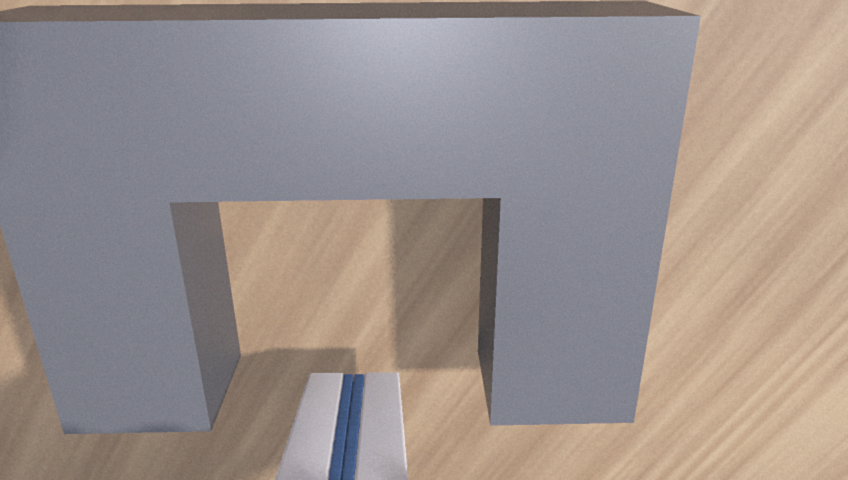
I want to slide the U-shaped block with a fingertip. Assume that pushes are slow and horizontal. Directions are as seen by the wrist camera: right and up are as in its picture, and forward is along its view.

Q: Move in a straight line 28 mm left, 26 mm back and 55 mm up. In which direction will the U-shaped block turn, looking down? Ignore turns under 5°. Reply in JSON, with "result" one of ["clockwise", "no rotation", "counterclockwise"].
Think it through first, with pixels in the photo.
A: The push goes from [355, 413] to [145, 90].
In the photo, it goes mostly up.
The center of mass is at [343, 192].
The push's line passes left of the center of mass.
Pushing up, left of the center of mass, turns it clockwise.
Answer: {"result": "clockwise"}

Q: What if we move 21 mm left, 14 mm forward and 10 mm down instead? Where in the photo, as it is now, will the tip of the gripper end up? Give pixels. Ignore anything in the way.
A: [263, 442]

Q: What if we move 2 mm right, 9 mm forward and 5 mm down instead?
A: [372, 427]
